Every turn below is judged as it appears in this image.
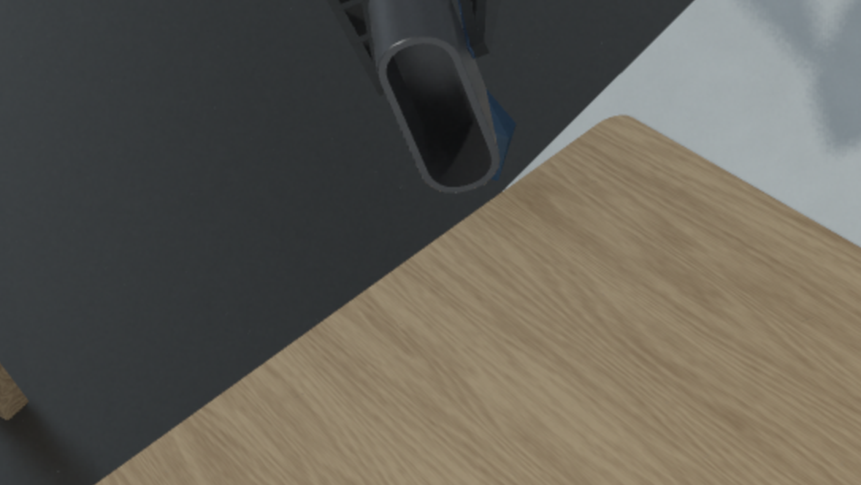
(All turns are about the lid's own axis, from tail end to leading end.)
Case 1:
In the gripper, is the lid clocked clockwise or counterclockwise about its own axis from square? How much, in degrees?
5° clockwise
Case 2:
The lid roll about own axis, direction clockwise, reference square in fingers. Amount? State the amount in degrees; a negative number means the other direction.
5
